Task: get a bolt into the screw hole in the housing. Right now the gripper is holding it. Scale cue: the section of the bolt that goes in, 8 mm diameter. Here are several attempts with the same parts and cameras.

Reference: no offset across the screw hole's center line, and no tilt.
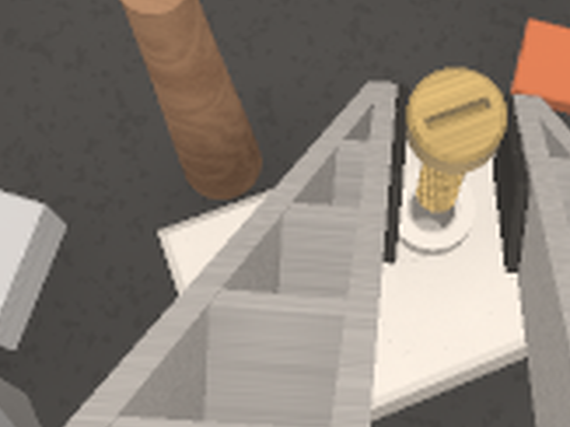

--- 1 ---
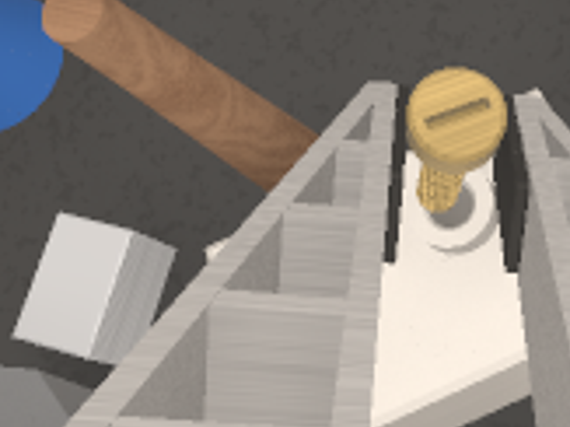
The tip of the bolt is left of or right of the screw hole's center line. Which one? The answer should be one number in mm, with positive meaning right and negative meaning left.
-2
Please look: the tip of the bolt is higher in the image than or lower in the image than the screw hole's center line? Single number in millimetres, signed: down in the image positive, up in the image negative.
-2
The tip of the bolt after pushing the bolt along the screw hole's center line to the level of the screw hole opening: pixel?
[440, 195]

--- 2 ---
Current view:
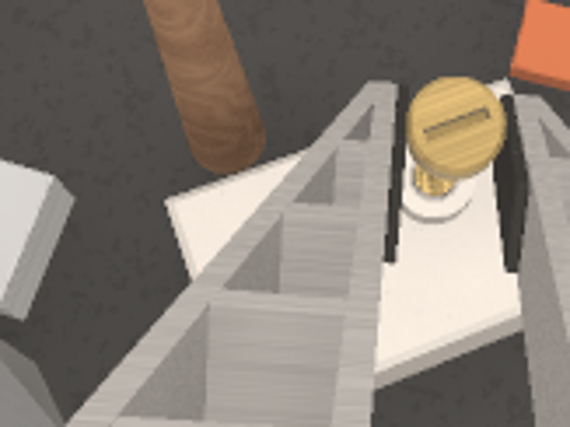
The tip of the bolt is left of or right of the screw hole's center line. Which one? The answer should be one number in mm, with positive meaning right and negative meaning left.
0
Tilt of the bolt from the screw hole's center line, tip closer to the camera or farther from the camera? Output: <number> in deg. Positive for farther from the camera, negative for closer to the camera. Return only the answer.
5.8
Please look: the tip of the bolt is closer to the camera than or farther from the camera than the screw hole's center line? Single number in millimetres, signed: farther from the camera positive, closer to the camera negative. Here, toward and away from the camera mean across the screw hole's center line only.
-4
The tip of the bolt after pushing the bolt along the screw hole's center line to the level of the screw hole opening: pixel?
[429, 194]
